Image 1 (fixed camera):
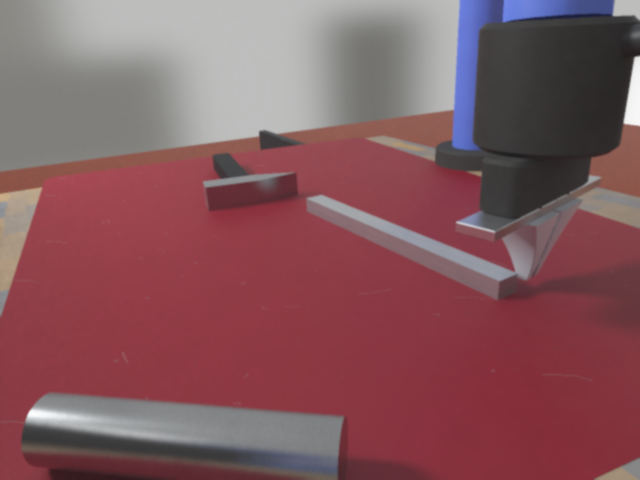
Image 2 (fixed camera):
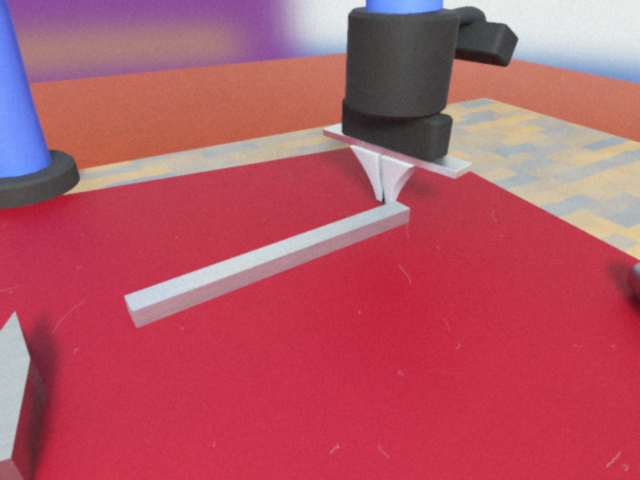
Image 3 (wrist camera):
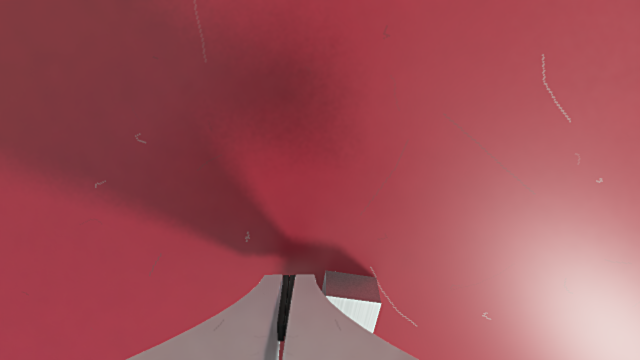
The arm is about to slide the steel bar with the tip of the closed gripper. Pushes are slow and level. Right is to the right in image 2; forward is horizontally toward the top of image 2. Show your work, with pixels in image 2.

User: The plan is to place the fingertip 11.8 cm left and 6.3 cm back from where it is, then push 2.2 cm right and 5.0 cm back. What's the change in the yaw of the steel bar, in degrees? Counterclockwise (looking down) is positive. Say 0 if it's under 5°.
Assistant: Center of mass: (289, 253)
Path: (232, 240) to (254, 283)
Looking along the push, its line passes 3.3 cm right of the center of mass.
Pushing on the right turns it counterclockwise.
Answer: 18
